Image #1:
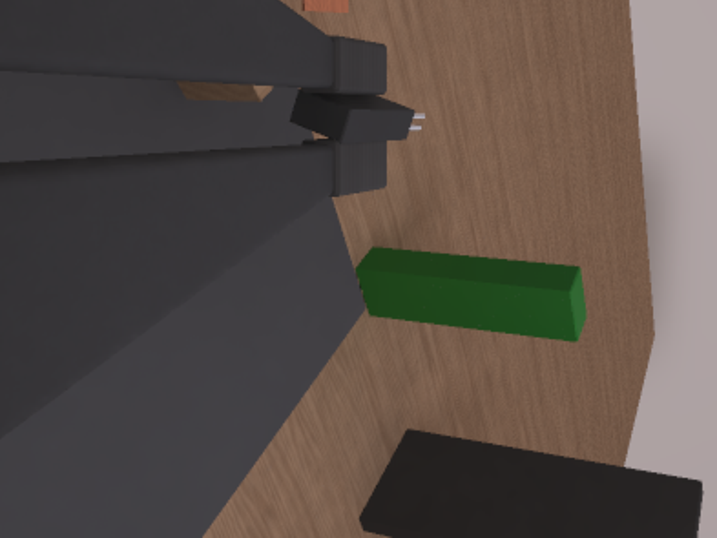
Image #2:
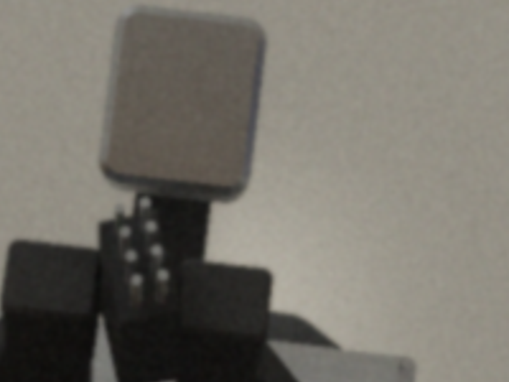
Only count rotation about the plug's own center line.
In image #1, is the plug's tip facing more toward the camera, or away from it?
away
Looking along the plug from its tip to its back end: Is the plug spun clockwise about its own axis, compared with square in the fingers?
no
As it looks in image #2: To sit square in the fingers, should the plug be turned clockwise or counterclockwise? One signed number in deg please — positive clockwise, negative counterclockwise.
+19.5
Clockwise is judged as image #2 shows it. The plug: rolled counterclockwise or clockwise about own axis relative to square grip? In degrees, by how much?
counterclockwise, 19.5°
